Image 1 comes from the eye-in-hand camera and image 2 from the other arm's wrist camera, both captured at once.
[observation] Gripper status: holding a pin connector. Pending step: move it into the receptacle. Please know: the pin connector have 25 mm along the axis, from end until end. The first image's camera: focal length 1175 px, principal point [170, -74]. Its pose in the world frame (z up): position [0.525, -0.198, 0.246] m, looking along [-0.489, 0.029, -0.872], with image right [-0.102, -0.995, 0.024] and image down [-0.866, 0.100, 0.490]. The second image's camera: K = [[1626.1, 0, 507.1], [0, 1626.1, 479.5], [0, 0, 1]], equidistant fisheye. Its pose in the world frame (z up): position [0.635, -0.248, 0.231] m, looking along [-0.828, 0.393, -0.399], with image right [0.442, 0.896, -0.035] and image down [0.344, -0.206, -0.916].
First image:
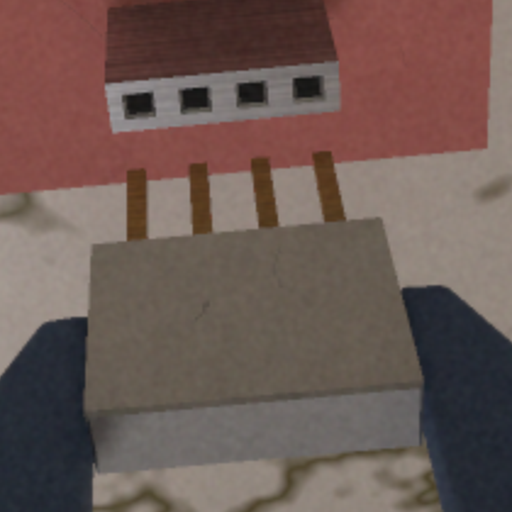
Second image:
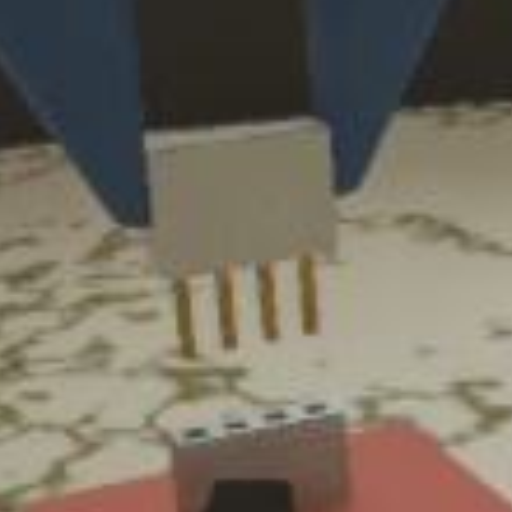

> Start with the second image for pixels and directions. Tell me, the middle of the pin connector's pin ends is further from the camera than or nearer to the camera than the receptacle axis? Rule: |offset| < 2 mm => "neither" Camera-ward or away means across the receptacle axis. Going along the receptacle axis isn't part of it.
neither
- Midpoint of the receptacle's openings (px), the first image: [223, 97]
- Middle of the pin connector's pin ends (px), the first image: [229, 167]
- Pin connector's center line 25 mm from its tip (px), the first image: [256, 430]
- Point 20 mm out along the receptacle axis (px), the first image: [240, 262]
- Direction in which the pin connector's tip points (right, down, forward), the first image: [-0.03, -0.49, 0.87]
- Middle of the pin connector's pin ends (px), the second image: [250, 344]
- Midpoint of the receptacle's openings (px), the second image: [256, 420]
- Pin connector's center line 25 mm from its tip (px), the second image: [231, 135]
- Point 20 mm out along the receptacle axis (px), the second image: [240, 259]
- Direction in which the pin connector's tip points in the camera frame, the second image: [0.04, 0.92, 0.40]
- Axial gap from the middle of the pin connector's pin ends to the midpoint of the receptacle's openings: 9.7 mm
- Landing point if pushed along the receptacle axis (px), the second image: [257, 421]
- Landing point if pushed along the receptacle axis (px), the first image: [222, 95]
